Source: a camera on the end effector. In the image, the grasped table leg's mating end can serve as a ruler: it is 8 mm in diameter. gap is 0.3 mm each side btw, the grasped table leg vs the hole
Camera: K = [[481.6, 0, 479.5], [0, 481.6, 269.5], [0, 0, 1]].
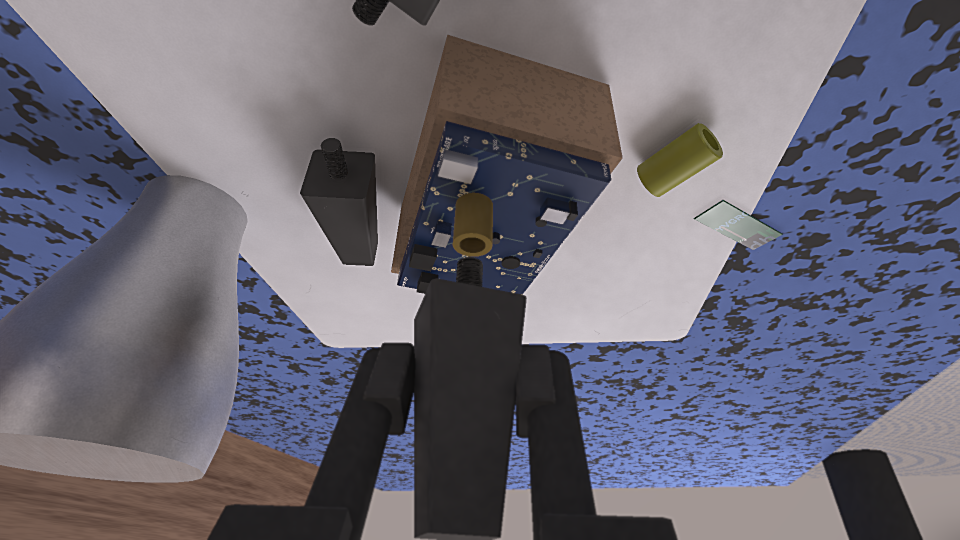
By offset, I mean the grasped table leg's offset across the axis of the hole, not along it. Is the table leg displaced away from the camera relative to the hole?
No
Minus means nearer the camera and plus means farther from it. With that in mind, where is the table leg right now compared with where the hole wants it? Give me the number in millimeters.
-4.6 mm
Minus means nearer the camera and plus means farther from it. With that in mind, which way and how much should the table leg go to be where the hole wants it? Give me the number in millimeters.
+4.6 mm
